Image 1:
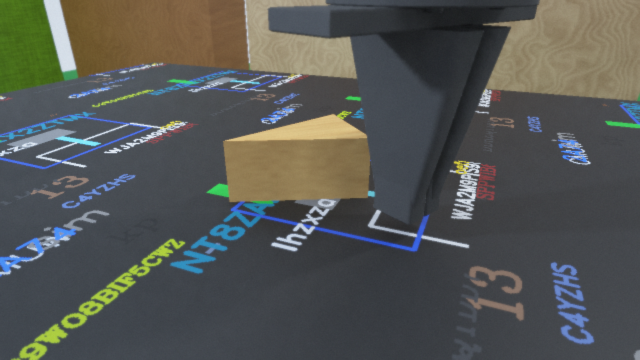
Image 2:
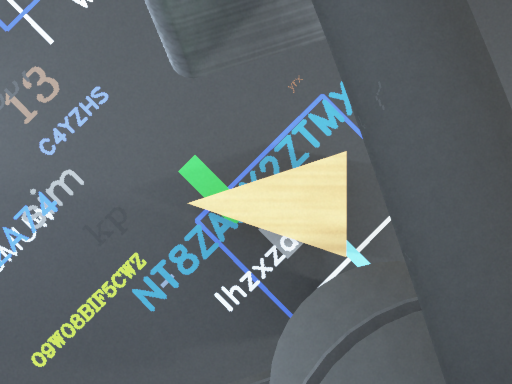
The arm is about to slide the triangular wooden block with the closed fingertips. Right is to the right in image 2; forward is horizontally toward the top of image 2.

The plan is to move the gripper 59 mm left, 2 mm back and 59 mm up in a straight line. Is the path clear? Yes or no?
Yes
